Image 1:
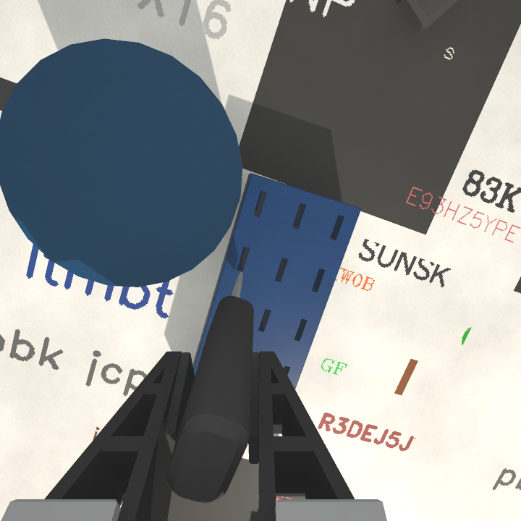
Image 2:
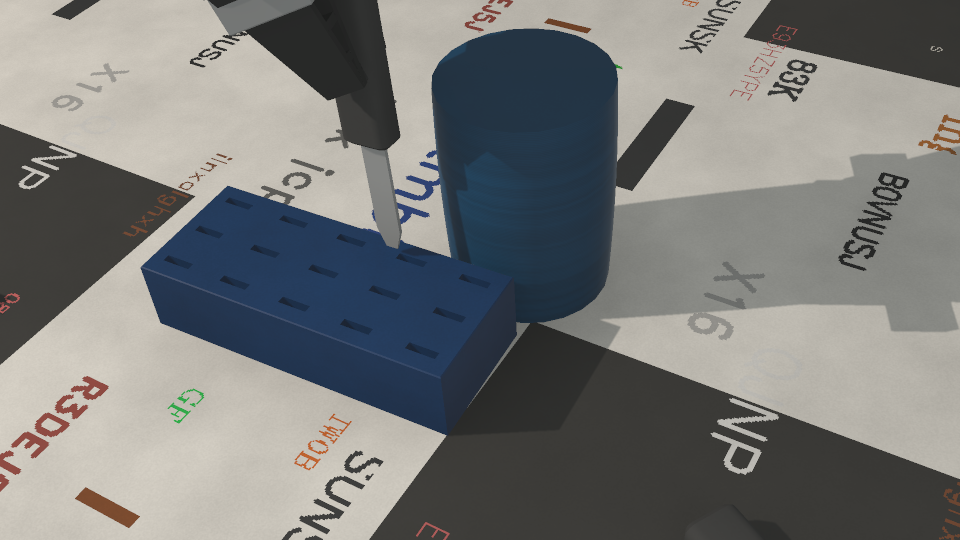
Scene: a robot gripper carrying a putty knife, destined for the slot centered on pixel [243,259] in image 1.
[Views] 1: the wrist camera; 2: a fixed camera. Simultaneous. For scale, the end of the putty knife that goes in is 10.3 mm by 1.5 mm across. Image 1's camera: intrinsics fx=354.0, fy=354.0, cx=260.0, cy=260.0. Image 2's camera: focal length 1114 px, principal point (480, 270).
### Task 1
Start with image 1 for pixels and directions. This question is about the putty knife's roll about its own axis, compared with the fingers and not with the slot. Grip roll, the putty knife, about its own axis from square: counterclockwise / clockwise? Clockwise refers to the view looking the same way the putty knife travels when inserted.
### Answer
Clockwise
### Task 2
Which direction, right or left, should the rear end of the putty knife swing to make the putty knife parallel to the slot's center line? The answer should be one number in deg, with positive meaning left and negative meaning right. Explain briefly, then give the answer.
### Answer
Leading end at (238, 276)
50 mm back along its center line: (229, 327)
If it were straight, that would be at (240, 318)
The difference has a component of 10.7 px left
At about 3.09 px/mm, that's 10.7 / 3.09 = 3.5 mm
Its rear end leans asin(3.5 / 50) = 4° that way, so its leading end points right
Answer: -4
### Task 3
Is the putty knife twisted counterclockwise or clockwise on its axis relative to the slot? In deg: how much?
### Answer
3° clockwise
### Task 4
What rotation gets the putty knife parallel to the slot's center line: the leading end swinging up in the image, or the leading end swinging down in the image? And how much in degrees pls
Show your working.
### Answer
Leading end at (238, 276)
50 mm back along its center line: (229, 327)
If it were straight, that would be at (240, 318)
The difference has a component of 8.4 px down in the image
At about 2.87 px/mm, that's 8.4 / 2.87 = 2.9 mm
Its rear end leans asin(2.9 / 50) = 3° that way, so its leading end points up in the image
Answer: 3° down
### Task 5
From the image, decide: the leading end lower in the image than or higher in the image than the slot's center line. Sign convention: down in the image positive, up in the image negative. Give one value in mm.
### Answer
7.2
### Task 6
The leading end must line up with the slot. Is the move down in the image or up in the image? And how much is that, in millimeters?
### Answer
7.2 mm up
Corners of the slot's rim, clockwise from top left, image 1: (243, 246), (250, 248), (242, 271), (236, 270)
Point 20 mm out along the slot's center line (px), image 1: (244, 270)
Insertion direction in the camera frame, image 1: [-0.07, -0.23, 0.97]
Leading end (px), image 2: (392, 246)
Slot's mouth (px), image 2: (411, 260)
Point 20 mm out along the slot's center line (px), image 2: (405, 218)
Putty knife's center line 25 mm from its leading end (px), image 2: (382, 190)
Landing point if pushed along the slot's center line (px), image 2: (393, 254)
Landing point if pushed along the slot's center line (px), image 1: (238, 274)
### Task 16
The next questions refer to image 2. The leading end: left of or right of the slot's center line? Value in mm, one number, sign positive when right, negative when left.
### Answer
-6.1
